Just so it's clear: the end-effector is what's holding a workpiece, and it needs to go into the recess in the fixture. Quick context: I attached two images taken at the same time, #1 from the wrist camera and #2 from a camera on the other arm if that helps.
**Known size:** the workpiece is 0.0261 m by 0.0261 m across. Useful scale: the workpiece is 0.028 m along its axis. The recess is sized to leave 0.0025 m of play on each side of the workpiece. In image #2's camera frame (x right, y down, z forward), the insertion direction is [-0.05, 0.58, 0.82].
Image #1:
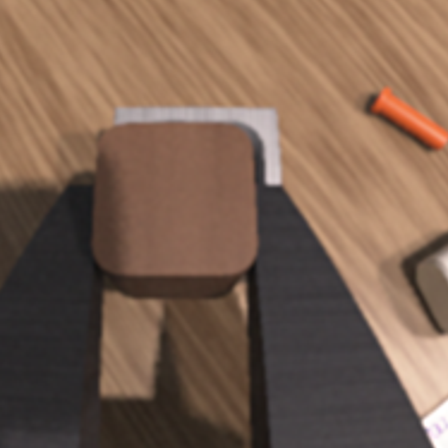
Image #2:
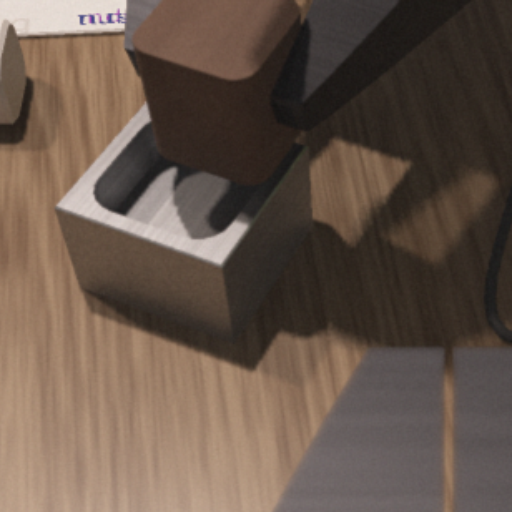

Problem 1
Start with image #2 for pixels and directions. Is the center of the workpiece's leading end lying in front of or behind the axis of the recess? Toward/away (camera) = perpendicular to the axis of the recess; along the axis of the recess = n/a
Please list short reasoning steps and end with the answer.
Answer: Image #2: bottom at (234, 131), recess at (184, 175)
Image #1: bottom at (174, 237), recess at (197, 184)
Let g be the gap along the axis, d the offset away from image #2's camera, and s the offset to the right in image #2
s ≈ 11.5 mm
In image #2 it looks 7.6 mm out along the axis: 0.73 g + 0.68 d - 0.02 s = 7.6
In image #1 it looks -11.7 mm out along the axis: 0.31 g - 0.7 d - 0.64 s = -11.7
Solving: g = 3.5 mm, d = 7.8 mm
So: Behind
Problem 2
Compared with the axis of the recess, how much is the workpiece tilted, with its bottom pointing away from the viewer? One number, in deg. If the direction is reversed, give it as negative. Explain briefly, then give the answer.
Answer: If it were straight, the workpiece would be seen about 49° from end-on
It's seen about 47° from end-on
Its tail end leans 49 - 47 = 2° toward the viewer, so its bottom points away from the viewer
So: +2
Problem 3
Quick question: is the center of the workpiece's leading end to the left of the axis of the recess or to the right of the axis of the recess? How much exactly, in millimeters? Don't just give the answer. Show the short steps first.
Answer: Bottom at (234, 131), recess at (184, 175)
Gap along the axis ≈ 3.5 mm
Pushed straight in, it lands at (235, 143)
Its miss has a component of 55.1 px to the right
Scale that way ≈ 4.79 px/mm
Offset = 55.1 / 4.79 = 11.5 mm
So: Right, 11.5 mm
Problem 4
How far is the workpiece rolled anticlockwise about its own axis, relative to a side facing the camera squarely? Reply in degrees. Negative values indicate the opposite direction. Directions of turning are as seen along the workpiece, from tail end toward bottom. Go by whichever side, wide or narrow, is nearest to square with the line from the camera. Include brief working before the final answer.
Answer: Across its bottom, its midline runs from (179, 113) to (289, 149)
Square to the camera, that would run from (171, 138) to (295, 124)
So it's rolled about 34° clockwise
So: -34
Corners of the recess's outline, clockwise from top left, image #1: (129, 120), (263, 121), (269, 252), (126, 253)
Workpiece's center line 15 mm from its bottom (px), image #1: (174, 217)
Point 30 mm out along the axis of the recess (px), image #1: (204, 130)
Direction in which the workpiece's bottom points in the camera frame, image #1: [0.00, 0.30, 0.95]
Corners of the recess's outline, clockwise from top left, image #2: (157, 108), (285, 150), (214, 248), (79, 200)
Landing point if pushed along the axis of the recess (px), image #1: (174, 241)
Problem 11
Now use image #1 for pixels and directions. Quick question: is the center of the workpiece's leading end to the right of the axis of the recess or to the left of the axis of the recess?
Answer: Left
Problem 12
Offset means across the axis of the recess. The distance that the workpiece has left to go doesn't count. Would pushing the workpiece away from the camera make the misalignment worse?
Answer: No
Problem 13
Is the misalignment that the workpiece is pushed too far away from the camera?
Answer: No
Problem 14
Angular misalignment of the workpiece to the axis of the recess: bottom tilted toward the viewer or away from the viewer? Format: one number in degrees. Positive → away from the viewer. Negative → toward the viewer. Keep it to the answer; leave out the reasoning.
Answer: -2
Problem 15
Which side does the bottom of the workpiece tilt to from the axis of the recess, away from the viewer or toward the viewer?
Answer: Toward
